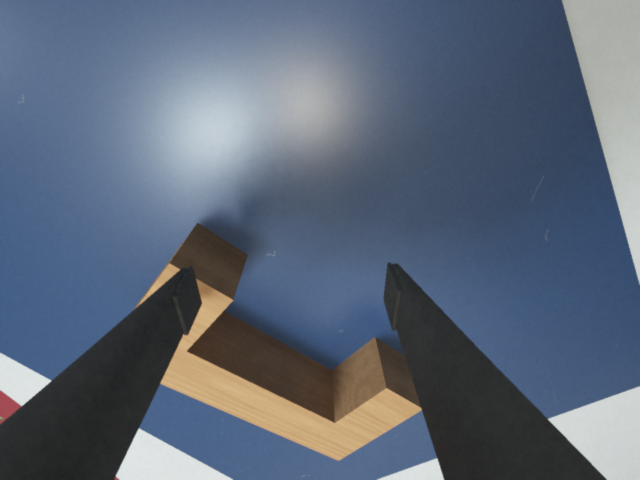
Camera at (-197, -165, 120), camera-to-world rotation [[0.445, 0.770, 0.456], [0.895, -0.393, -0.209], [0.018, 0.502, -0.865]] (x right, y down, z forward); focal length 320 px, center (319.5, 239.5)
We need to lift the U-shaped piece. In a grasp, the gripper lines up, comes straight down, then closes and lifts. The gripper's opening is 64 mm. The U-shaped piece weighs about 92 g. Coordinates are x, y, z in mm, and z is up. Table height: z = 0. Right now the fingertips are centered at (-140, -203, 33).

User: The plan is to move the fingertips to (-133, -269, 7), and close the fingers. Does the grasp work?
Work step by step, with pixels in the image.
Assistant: Open fingertips: (108, 312) and (246, 309)
Their height above the table: 7 mm
Way in: clear.
The fingers overlap it by 23 mm from their tips.
Width at the pads: 43 mm
Once gripped, the pads press on it about 20° from head-on.
Weight: about 92 g
Center of mass: (268, 364), 50 mm horizontally from the middle of where it's gripped
The pads can hold that.
Answer: Yes

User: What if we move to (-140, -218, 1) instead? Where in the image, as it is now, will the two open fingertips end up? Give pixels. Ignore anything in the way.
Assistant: (192, 252) and (338, 249)

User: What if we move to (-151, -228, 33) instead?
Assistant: (116, 288) and (303, 284)

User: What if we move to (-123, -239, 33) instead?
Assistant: (149, 349) and (313, 346)

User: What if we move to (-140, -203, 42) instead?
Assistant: (188, 304) and (390, 299)
